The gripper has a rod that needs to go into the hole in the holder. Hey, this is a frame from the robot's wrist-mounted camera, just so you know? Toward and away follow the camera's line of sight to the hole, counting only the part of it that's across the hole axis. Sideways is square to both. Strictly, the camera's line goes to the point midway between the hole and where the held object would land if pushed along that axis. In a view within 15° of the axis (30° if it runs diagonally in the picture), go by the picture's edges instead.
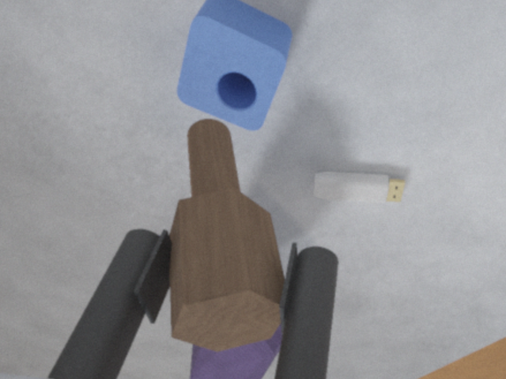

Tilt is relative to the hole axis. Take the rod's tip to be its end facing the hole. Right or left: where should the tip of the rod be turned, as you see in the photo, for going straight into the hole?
right
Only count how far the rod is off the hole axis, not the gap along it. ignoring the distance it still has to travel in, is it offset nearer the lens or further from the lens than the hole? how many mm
nearer the lens, 3.4 mm
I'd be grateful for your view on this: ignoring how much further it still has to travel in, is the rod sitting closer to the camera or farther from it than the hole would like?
closer
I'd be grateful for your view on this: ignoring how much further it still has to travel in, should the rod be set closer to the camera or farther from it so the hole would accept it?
farther
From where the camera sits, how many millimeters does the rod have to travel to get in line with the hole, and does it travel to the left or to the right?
3.5 mm, to the right
